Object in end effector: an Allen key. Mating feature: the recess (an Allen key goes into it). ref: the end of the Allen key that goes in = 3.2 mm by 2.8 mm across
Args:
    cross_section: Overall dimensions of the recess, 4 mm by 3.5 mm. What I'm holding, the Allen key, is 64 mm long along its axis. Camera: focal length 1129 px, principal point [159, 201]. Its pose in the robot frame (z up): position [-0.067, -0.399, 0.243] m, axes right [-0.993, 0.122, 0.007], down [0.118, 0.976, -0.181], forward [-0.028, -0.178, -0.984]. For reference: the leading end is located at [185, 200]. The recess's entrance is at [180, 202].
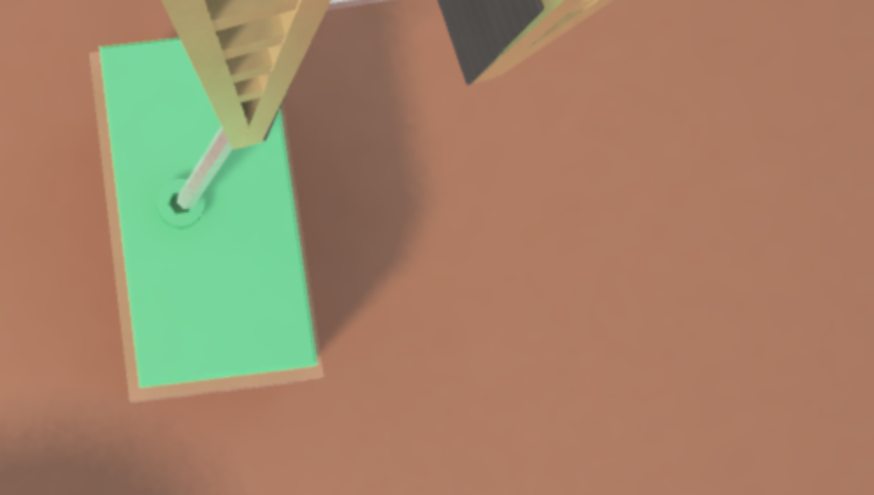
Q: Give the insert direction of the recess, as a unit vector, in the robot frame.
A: [0.00, 0.00, -1.00]
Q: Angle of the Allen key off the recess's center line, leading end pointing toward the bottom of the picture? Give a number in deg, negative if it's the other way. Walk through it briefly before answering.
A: Leading end at [185, 200]
20 mm back along its center line: [217, 151]
If it were straight, that would be at [189, 175]
The difference has a component of 25.9 px toward the top of the picture
At about 6.69 px/mm, that's 25.9 / 6.69 = 3.9 mm
Its top leans asin(3.9 / 20) = 11° that way, so its leading end points toward the bottom of the picture
=> 11
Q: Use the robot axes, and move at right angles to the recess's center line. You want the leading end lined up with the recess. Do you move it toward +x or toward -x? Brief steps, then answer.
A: Move to the right ≈ -0.7 mm, along [-0.99, 0.12, 0.00]
Move toward the bottom of the picture ≈ -0.2 mm, along [0.12, 0.99, 0.00]
x: -0.7 × -0.99 + -0.2 × 0.12 = 0.7 mm
=> +x
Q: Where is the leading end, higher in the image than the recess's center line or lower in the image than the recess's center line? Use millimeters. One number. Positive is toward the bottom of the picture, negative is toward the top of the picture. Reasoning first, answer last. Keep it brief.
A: Leading end at [185, 200], recess at [180, 202]
Gap along the axis ≈ 1.9 mm
Pushed straight in, it lands at [185, 203]
Its miss has a component of 0.9 px toward the bottom of the picture
Scale that way ≈ 5.98 px/mm
Offset = 0.9 / 5.98 = 0.2 mm
=> 0.2
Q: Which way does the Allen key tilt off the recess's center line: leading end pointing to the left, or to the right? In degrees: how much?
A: left, 12°
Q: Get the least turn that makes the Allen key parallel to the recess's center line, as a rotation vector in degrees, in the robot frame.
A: [-10, 13, 0]
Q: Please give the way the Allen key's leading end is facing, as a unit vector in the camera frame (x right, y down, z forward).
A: [-0.21, 0.36, 0.91]
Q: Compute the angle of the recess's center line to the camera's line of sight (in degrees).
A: 10°
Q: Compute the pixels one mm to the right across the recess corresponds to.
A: 6.1
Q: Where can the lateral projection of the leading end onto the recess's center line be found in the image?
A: [181, 200]
